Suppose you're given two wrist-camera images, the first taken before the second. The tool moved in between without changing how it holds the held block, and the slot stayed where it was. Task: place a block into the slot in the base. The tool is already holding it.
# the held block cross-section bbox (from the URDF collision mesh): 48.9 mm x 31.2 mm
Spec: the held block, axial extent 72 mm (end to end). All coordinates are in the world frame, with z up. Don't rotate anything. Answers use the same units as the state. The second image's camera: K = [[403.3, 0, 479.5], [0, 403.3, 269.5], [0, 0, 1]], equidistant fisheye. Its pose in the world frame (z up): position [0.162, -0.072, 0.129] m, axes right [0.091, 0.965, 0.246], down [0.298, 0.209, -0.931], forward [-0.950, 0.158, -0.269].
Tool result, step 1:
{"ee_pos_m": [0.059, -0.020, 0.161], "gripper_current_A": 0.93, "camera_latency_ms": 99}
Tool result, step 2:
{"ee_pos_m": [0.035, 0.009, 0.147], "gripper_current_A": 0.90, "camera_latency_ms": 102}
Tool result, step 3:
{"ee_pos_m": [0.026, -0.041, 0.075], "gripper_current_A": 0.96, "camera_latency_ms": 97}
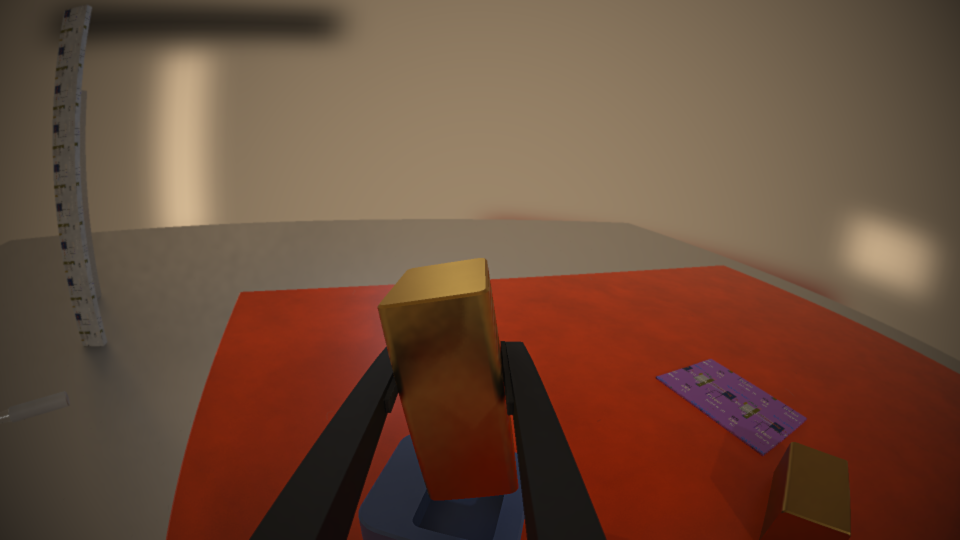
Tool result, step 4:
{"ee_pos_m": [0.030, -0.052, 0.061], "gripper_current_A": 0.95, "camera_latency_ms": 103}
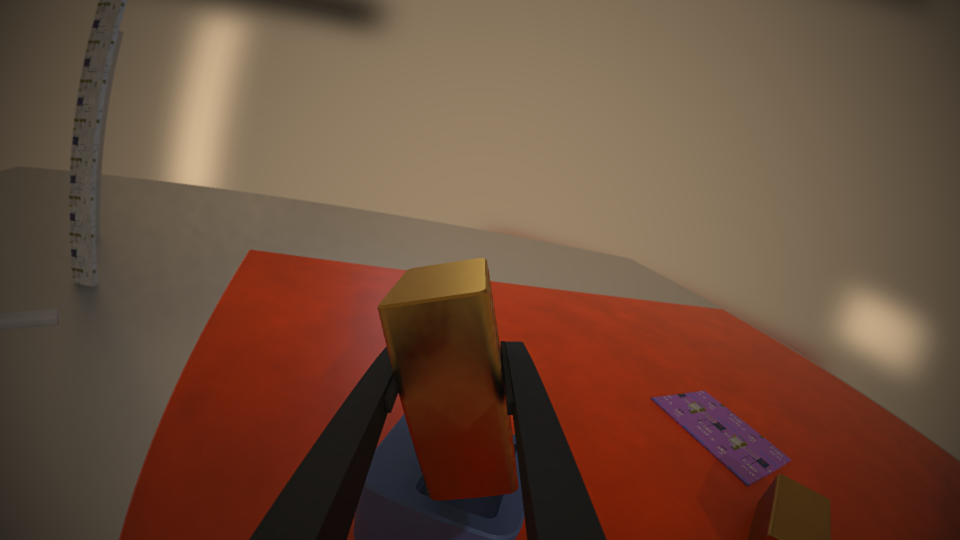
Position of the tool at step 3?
[0.026, -0.041, 0.075]
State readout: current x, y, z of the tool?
[0.030, -0.052, 0.061]
